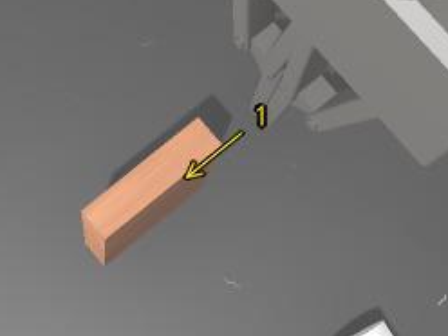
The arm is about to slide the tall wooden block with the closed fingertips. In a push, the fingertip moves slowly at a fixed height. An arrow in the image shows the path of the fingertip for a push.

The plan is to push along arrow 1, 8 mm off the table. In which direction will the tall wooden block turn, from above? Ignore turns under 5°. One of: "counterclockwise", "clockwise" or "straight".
straight
